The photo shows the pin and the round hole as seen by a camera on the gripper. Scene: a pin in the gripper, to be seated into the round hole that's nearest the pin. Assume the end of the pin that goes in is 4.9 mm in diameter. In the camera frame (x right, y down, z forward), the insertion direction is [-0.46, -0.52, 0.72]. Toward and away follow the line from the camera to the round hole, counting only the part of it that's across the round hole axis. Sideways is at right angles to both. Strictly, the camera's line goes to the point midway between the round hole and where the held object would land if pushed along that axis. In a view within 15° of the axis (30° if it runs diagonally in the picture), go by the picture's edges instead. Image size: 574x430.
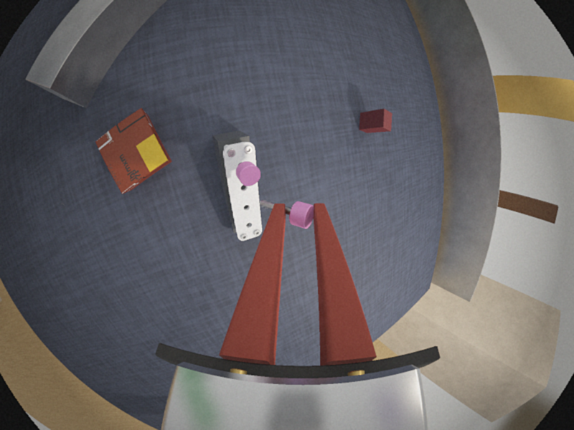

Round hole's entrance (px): [244, 187]
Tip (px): [260, 202]
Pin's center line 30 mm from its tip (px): [299, 214]
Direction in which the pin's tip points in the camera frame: [-0.86, -0.26, 0.43]
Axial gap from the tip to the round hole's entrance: 28.4 mm
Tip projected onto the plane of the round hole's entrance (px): [248, 186]
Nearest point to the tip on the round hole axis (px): [255, 204]
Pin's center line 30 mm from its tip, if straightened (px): [279, 226]
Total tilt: 33°
